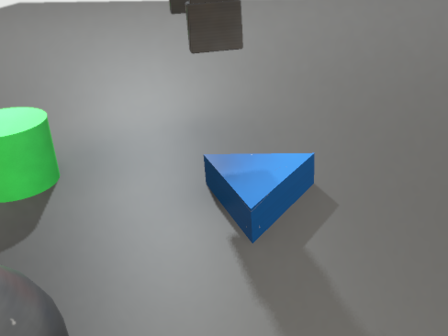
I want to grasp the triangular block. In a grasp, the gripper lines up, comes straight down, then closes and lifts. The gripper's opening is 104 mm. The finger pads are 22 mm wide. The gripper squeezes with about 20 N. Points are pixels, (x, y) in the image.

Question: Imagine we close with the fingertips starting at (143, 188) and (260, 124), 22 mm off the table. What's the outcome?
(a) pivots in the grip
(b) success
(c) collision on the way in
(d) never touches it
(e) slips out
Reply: d
